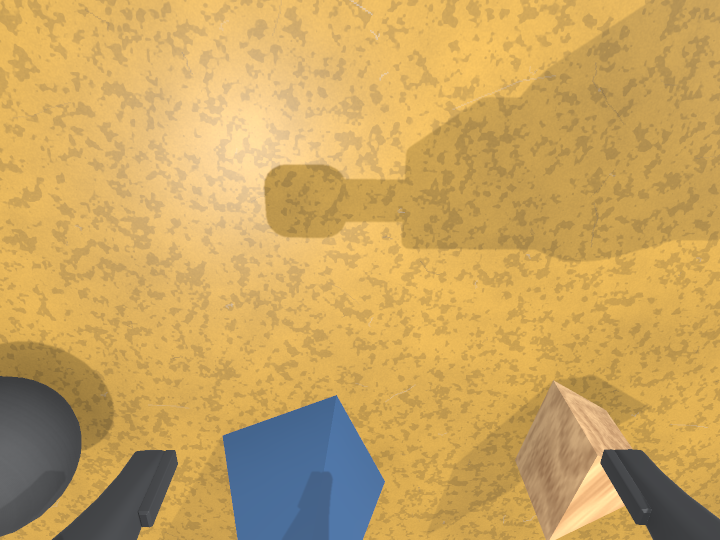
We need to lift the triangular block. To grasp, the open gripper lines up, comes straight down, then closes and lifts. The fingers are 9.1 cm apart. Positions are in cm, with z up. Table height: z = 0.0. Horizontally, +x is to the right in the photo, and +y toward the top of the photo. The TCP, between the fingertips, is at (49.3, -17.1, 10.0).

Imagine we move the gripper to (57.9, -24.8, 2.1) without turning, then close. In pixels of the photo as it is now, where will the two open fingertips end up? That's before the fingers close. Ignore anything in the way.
(468, 447) and (680, 447)

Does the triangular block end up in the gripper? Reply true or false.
true

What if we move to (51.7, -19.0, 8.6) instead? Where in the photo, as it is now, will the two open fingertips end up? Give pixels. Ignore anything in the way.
(300, 468) and (654, 467)

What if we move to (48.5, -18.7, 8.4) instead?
(172, 455) and (528, 455)

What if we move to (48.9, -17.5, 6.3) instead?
(205, 364) and (524, 365)
